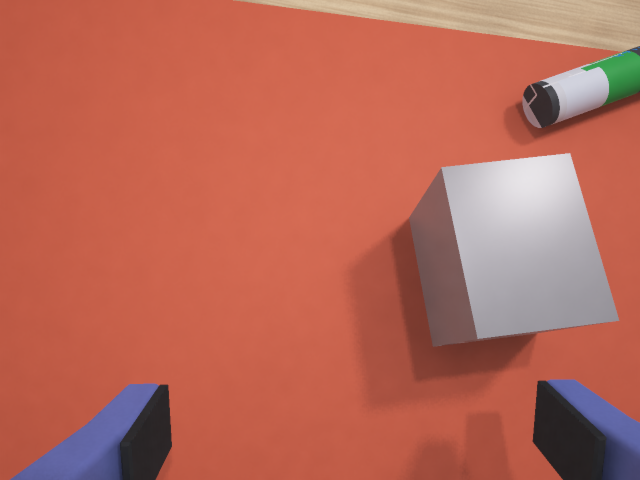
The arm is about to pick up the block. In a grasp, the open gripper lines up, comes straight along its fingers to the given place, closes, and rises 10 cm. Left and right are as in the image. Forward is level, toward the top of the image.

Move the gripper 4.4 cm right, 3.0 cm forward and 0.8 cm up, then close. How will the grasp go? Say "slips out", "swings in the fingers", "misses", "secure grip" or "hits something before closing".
secure grip

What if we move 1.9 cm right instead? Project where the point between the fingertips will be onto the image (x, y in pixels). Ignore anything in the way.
(431, 412)

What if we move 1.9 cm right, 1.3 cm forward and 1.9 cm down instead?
(412, 359)
